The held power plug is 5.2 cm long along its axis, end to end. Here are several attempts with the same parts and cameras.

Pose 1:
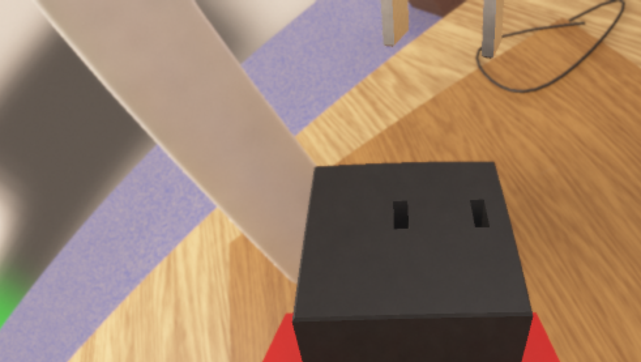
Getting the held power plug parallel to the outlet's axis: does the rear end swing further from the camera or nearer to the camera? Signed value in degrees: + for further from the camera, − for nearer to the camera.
0.0

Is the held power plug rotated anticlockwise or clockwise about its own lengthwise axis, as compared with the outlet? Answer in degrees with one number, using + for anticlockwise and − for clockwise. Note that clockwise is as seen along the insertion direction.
-19.6

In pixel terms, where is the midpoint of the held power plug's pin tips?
(443, 44)

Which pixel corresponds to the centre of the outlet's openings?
(440, 213)

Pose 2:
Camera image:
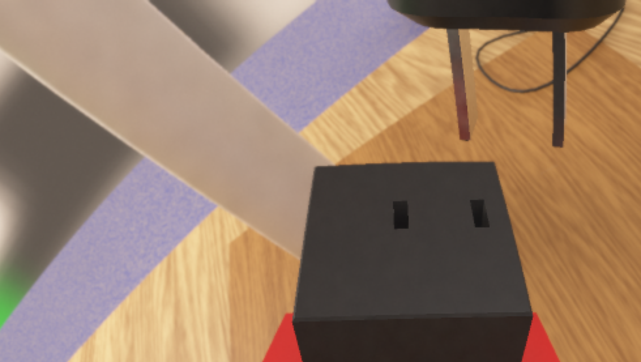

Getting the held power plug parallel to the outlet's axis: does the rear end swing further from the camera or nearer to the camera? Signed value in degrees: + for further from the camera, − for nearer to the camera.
2.0

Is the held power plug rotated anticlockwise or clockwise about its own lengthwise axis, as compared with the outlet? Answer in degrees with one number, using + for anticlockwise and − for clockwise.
-17.5

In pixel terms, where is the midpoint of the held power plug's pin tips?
(513, 133)

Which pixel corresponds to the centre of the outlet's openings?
(440, 213)

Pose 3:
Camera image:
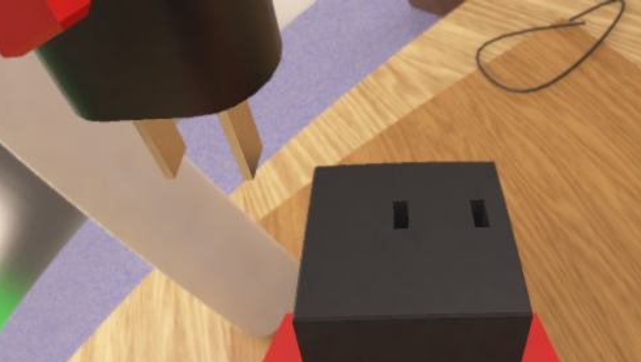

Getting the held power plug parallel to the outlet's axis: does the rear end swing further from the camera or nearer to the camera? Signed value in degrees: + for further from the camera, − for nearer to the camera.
18.2

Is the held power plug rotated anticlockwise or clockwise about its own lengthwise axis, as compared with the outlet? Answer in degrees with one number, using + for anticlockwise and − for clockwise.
-7.6

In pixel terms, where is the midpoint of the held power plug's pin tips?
(214, 164)

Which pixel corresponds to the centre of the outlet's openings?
(440, 213)

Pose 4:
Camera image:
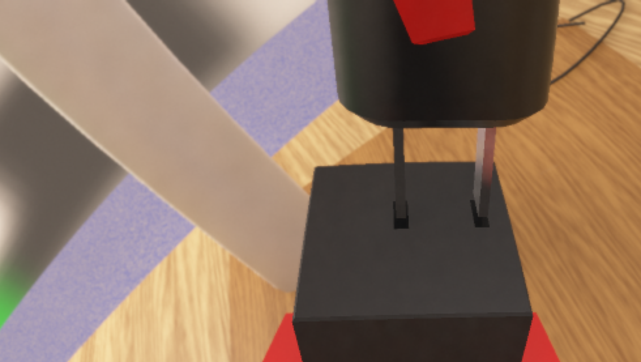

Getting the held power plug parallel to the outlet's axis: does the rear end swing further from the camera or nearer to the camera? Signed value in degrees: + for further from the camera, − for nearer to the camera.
0.0

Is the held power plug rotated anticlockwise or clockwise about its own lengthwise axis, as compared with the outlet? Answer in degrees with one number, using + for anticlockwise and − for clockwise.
0.0

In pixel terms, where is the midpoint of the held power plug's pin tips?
(440, 206)

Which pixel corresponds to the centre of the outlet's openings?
(440, 213)

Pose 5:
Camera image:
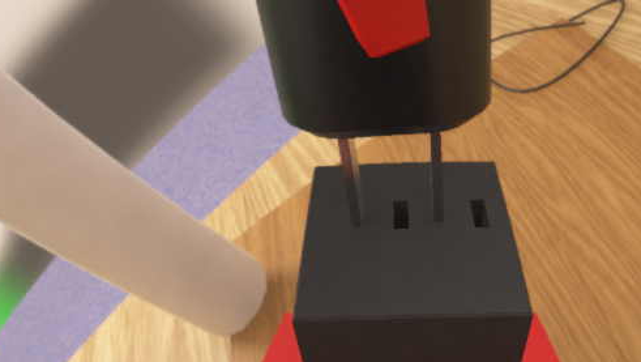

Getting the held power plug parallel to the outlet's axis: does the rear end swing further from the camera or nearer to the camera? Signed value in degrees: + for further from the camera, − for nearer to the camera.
0.0

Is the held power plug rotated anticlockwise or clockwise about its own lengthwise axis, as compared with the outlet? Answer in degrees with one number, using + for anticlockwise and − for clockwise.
-1.6

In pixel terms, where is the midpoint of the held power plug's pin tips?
(398, 212)

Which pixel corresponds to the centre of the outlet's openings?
(440, 213)

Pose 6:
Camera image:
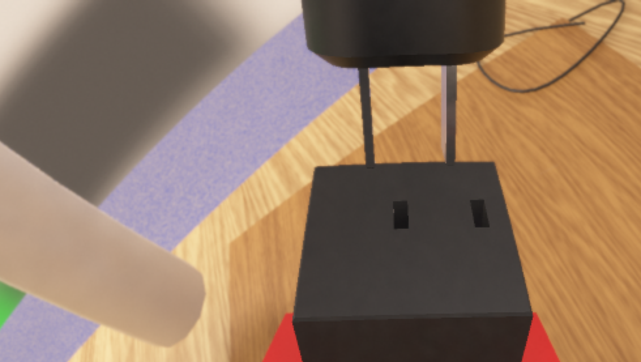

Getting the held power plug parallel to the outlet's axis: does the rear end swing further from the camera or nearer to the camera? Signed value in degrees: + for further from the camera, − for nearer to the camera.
-4.9

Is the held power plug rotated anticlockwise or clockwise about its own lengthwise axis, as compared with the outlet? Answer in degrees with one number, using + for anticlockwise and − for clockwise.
1.5

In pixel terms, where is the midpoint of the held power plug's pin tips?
(409, 158)

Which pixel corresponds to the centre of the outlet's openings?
(440, 213)

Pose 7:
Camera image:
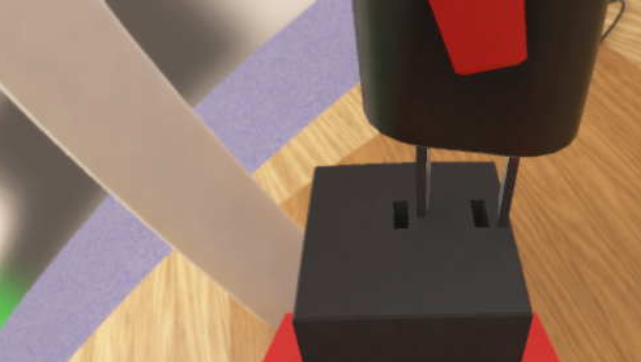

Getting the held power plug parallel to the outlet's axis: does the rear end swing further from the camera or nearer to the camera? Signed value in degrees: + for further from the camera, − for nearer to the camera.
10.0

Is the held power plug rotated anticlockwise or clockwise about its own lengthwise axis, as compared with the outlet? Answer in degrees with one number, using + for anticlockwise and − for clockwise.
-10.2

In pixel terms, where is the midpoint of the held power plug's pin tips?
(462, 208)

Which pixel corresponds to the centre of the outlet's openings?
(440, 213)

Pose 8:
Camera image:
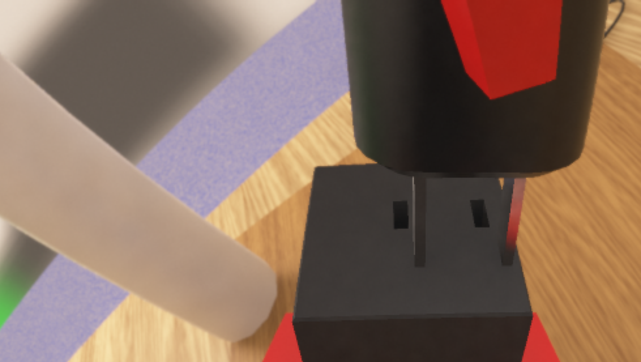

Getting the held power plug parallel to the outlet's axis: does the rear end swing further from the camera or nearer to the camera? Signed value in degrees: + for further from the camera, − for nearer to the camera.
0.0

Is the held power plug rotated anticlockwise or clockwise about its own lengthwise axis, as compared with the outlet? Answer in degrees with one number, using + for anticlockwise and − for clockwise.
-0.5

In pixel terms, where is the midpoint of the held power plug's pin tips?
(461, 253)

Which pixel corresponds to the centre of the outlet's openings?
(440, 213)
